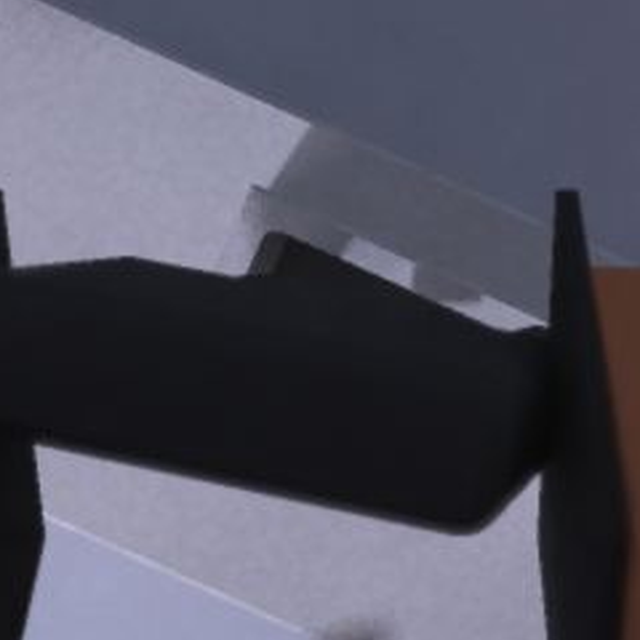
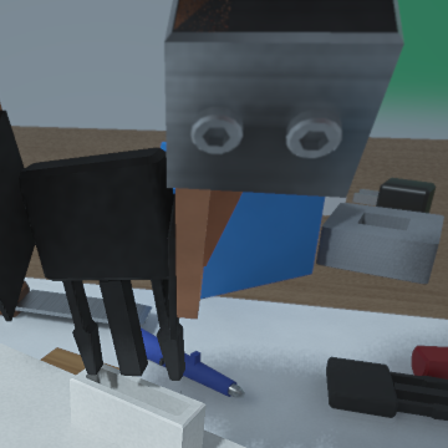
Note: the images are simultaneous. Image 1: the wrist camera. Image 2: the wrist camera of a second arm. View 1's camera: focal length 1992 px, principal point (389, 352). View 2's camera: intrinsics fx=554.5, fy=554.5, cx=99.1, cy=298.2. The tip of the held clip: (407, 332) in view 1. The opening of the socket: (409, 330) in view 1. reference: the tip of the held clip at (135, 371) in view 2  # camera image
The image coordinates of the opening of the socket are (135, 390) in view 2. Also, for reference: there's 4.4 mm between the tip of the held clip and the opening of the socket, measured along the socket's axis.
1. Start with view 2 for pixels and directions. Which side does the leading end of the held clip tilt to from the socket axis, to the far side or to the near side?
far side

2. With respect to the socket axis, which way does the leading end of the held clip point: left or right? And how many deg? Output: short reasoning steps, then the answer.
Leading end at (135, 371)
30 mm back along its center line: (103, 228)
If it were straight, that would be at (138, 223)
The difference has a component of 35.2 px left
At about 5.84 px/mm, that's 35.2 / 5.84 = 6.0 mm
Its back end leans asin(6.0 / 30) = 12° that way, so its leading end points right
Final answer: right, 12 deg

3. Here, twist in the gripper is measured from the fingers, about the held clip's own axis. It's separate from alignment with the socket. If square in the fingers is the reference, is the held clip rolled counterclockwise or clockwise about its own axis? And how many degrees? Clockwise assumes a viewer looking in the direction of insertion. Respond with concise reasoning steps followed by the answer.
Across its leading end, its midline runs from (90, 368) to (183, 374)
Square in the fingers, that would run from (88, 373) to (184, 369)
So it's rolled about 10° clockwise
Final answer: clockwise, 10 deg

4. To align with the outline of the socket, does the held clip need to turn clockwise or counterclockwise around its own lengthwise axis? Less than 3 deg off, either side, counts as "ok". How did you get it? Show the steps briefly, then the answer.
Across its leading end, its midline runs from (90, 368) to (183, 374)
Matched to the socket, that would run from (96, 362) to (178, 381)
So it's rolled about 14° counterclockwise
Final answer: clockwise
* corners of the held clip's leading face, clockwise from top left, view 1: (265, 271), (564, 330), (552, 395), (254, 335)
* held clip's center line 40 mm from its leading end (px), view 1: (224, 398)
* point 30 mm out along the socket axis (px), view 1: (408, 338)
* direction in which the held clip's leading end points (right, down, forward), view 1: [0.21, -0.08, 0.98]
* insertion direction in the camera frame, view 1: [0.01, -0.02, 1.00]
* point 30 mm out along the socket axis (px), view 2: (138, 247)
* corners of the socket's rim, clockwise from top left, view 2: (83, 377), (97, 366), (191, 404), (178, 417)
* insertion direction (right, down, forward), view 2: [0.01, 0.90, 0.43]
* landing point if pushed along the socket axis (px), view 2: (134, 390)
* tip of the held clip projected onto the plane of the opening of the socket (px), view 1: (407, 331)

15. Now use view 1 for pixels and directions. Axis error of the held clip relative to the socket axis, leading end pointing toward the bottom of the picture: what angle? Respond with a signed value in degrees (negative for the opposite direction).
-3

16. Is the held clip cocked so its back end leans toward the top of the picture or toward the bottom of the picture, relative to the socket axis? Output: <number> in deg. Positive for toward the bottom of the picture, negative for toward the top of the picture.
3
